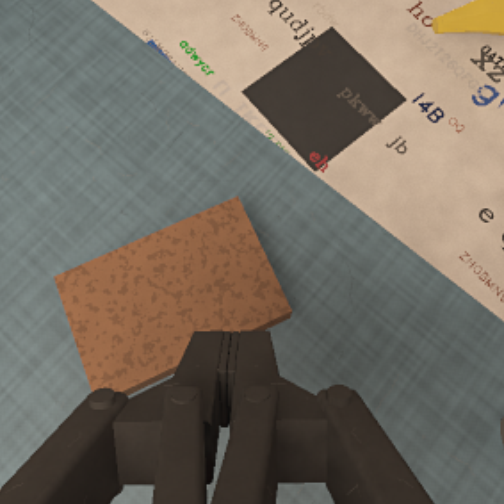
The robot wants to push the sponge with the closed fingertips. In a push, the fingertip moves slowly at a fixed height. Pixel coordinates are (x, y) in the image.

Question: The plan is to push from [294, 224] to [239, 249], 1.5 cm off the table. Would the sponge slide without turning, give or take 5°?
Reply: Yes.
